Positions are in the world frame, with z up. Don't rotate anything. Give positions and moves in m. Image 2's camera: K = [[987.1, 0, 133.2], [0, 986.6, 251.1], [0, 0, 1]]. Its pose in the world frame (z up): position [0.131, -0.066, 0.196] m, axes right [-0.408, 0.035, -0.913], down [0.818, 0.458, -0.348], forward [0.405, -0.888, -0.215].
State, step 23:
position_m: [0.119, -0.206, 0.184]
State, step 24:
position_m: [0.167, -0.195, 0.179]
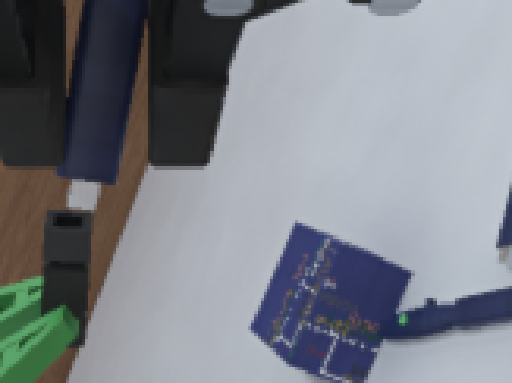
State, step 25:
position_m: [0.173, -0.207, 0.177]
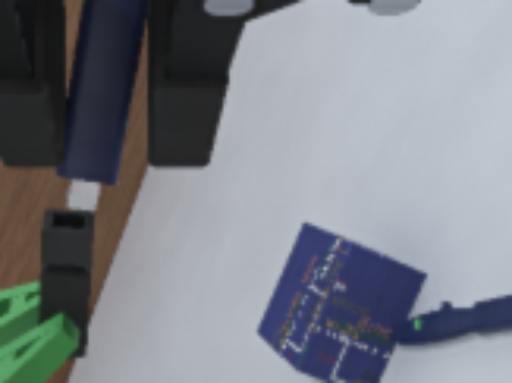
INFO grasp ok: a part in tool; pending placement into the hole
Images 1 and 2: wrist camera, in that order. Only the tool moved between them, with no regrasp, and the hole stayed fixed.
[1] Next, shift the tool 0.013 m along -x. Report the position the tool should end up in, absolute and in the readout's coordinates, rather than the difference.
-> [0.160, -0.207, 0.177]
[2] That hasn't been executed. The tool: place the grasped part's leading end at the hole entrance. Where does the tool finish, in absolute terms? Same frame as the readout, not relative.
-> [0.176, -0.207, 0.178]
